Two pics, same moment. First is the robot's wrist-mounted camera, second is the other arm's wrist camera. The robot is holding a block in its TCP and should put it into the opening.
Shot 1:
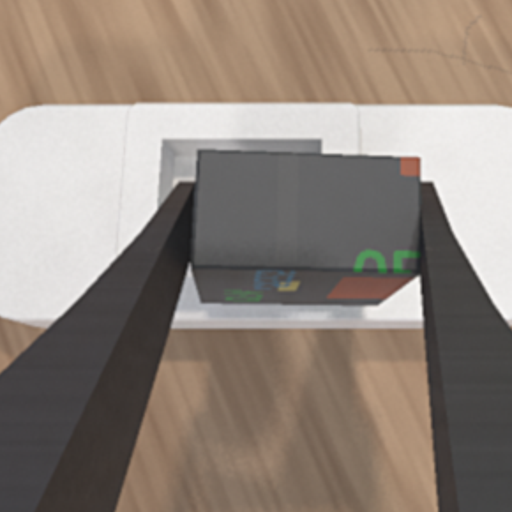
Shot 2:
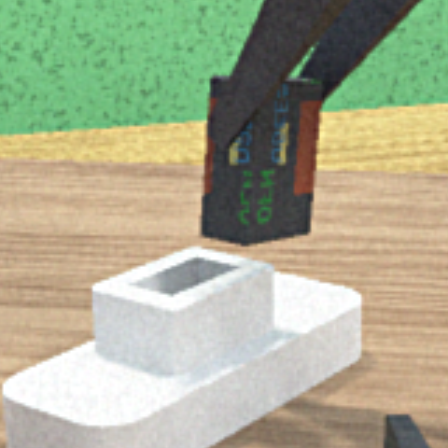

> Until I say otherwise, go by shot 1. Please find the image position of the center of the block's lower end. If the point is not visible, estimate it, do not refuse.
[291, 259]
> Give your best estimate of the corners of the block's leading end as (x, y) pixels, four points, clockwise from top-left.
[208, 214], [374, 218], [374, 303], [203, 301]
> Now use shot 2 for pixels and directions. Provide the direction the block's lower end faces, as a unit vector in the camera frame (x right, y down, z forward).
[-0.07, 0.96, 0.26]
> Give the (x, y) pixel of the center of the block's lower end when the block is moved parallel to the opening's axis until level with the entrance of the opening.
[256, 276]
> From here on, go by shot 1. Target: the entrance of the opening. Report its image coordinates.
[240, 180]
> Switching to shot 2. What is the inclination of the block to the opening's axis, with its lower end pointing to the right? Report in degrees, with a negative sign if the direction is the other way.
-5.2
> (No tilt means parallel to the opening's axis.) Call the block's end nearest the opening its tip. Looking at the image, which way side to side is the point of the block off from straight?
Left
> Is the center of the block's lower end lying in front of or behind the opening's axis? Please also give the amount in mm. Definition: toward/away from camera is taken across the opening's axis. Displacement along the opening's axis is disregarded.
In front, 1.7 mm
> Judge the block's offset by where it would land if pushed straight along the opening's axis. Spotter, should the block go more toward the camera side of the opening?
No
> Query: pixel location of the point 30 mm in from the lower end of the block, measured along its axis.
[265, 117]
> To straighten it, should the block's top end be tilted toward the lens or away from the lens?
Toward the lens, 5.7 degrees.
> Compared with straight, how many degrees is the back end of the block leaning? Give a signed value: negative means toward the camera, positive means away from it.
+5.7°
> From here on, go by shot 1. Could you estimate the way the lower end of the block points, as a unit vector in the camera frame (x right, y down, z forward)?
[-0.13, 0.30, 0.94]
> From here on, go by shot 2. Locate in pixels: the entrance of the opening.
[184, 275]
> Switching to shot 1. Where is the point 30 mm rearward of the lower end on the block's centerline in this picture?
[304, 224]
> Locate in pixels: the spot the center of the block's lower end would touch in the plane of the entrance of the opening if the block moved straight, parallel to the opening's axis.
[296, 269]
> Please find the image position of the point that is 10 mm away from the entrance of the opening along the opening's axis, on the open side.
[232, 166]
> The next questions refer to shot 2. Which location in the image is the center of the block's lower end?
[255, 235]
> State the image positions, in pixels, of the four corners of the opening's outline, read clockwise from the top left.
[125, 284], [196, 256], [241, 266], [171, 296]
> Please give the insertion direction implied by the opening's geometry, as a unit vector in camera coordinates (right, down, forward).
[0.02, 0.94, 0.35]
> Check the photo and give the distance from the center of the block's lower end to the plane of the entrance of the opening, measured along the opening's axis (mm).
11.0 mm
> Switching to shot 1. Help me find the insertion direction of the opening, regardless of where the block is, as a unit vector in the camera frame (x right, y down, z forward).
[0.00, 0.31, 0.95]
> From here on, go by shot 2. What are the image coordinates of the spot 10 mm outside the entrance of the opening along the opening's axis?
[183, 238]
